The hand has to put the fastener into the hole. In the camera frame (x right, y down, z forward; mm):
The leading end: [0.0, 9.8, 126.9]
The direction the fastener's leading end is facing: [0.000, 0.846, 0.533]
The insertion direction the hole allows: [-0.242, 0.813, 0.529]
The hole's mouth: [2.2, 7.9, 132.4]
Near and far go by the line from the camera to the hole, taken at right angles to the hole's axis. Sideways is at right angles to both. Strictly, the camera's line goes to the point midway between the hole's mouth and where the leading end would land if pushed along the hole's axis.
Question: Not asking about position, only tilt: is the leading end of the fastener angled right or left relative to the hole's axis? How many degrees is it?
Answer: 13.9 deg right
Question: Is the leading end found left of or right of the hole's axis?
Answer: Left
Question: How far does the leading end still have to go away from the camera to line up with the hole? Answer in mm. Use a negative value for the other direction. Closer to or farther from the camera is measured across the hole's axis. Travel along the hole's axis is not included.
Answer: +6.0
